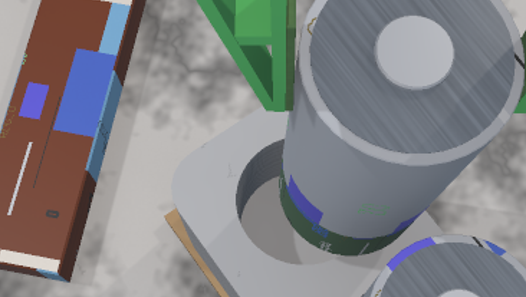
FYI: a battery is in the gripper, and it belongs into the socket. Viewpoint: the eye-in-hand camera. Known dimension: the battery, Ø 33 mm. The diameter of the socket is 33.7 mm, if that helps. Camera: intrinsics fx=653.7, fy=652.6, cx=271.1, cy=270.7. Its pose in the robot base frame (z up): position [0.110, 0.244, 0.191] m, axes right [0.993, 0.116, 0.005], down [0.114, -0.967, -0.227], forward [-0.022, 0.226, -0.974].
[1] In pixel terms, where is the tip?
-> (348, 187)
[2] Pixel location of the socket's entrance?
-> (303, 199)
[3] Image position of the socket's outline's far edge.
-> (319, 138)
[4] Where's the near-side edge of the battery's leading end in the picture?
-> (332, 253)
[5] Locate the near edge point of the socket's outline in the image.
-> (287, 262)
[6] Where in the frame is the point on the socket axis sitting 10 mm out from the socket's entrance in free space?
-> (306, 184)
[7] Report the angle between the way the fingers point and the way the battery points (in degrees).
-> 5°
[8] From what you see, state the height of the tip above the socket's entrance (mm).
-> 8.4 mm
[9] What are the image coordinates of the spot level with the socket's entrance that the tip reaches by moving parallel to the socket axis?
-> (344, 199)
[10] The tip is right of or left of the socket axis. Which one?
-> Right
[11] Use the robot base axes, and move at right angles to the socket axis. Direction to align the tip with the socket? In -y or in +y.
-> -y
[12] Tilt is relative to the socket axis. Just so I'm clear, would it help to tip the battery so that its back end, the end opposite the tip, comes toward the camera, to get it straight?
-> No
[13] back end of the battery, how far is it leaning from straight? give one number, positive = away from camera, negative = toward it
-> -2°
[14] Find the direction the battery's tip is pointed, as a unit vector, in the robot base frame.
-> [-0.04, 0.04, -1.00]
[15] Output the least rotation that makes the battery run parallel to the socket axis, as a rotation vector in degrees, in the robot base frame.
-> [-2, -2, 0]
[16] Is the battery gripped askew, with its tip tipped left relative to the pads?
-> Yes
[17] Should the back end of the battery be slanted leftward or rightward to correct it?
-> It should be slanted leftward.
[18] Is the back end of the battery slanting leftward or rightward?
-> It slants rightward.
